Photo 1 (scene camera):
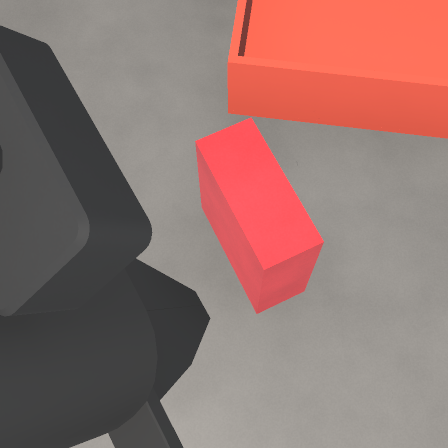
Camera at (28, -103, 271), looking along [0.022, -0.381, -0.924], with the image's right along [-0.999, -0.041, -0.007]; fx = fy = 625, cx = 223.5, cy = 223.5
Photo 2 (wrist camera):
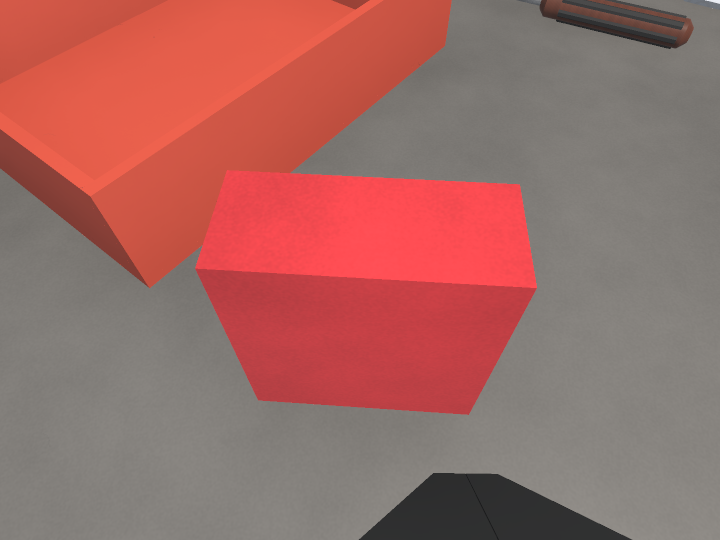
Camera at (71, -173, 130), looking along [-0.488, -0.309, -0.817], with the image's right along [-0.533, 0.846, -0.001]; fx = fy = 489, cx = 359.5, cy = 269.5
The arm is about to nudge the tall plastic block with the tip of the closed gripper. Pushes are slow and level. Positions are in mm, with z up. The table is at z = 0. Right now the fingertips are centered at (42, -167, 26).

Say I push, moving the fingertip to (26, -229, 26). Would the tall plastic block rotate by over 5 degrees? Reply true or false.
true

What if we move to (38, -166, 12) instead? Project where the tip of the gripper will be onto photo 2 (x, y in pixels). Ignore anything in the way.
(466, 483)

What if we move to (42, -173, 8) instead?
(427, 487)
